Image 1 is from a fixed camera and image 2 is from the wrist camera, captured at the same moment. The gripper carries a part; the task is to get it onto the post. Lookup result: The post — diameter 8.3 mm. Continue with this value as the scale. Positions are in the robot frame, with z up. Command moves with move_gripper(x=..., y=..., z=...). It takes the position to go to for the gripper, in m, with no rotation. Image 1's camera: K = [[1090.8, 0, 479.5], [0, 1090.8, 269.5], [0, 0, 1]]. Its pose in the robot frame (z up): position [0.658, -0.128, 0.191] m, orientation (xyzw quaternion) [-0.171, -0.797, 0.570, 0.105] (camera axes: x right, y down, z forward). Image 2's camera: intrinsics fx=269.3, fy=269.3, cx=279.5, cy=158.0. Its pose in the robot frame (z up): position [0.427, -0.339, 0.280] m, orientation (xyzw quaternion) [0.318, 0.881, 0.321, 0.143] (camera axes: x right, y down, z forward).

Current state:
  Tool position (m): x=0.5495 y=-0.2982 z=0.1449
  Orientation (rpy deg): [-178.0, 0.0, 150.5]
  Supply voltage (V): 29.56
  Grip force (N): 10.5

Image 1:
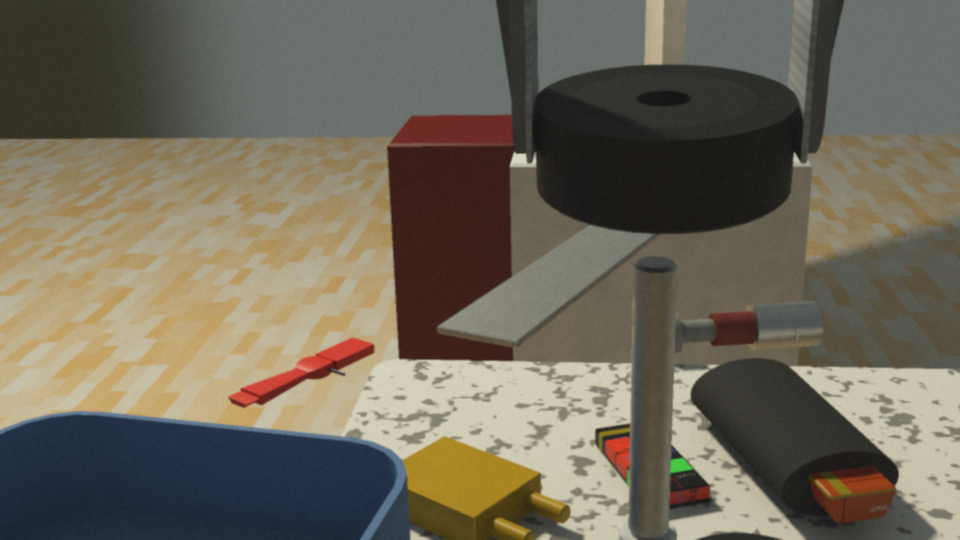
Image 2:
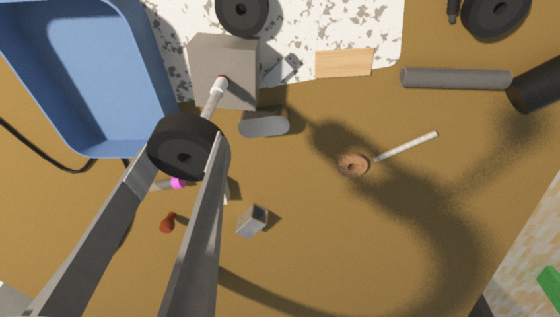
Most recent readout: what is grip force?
10.5 N
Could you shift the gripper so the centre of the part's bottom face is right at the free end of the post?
move_gripper(x=0.5521, y=-0.2955, z=0.1309)
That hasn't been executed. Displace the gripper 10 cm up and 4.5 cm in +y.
move_gripper(x=0.5495, y=-0.2532, z=0.2449)
